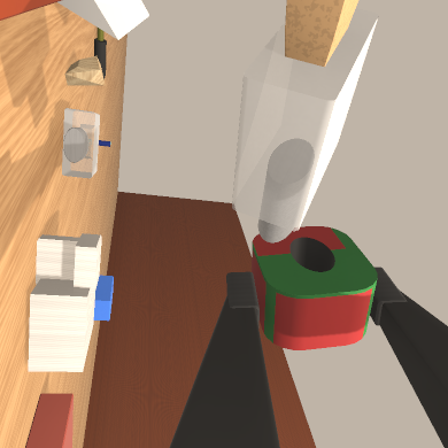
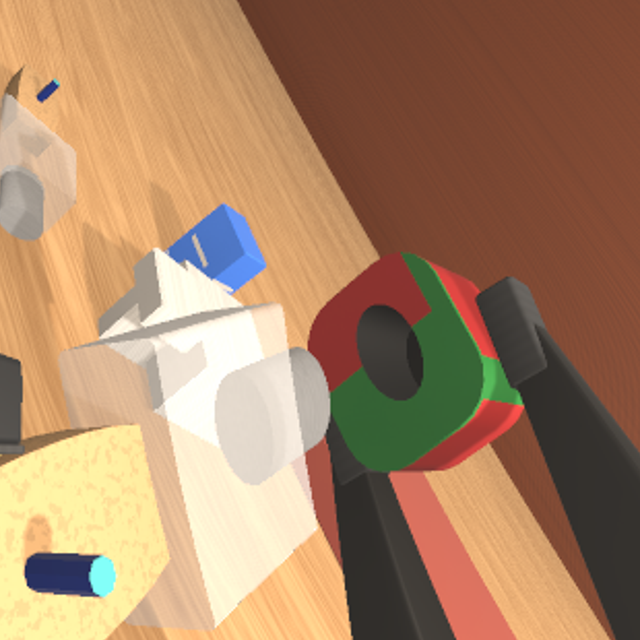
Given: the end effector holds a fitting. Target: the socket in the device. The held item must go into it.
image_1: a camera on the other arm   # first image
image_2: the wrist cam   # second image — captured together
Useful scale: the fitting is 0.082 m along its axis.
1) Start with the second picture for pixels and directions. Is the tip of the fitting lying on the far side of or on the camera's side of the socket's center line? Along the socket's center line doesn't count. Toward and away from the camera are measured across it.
Far side
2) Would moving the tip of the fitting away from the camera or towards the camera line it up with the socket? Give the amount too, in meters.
Towards, 0.006 m
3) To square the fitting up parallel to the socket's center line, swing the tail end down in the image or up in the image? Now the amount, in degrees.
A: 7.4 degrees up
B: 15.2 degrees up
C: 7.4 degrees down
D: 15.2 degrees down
B
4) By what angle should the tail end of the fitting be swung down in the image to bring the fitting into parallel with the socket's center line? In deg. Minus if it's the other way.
-15.2
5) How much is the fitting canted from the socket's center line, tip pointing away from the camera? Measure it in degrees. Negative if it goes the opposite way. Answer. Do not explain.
15.4
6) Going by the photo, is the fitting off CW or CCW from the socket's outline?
It's off 31.8° CW.
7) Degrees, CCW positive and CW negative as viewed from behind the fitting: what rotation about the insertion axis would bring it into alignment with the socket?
31.8°
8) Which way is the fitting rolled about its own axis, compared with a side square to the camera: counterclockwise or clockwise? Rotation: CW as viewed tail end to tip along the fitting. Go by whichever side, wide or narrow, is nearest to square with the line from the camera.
Clockwise
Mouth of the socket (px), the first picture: [311, 253]
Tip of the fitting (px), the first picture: [278, 220]
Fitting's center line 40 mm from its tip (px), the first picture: [313, 62]
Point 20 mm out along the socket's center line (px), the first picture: [319, 182]
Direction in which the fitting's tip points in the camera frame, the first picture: [-0.04, 0.62, 0.79]
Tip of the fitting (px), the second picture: [305, 396]
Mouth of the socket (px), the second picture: [388, 351]
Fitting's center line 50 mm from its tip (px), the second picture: [94, 516]
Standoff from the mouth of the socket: 0.012 m
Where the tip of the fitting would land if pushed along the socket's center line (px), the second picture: [350, 401]
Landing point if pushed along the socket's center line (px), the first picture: [275, 262]
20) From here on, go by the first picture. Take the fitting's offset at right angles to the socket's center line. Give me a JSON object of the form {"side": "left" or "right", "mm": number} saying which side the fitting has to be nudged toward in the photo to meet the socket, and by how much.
{"side": "right", "mm": 9}
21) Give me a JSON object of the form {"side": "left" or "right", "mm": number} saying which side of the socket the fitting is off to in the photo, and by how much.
{"side": "left", "mm": 9}
